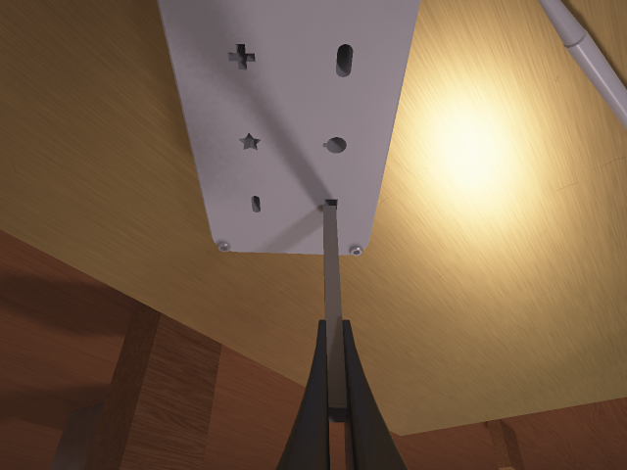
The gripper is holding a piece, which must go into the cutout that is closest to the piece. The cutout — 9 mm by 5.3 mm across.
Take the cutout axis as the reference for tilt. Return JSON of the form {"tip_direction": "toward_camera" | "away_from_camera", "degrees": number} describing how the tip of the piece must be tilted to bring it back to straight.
{"tip_direction": "toward_camera", "degrees": 8}

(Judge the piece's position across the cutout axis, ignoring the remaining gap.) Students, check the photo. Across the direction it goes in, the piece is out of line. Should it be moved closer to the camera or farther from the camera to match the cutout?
Closer

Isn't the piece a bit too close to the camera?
No
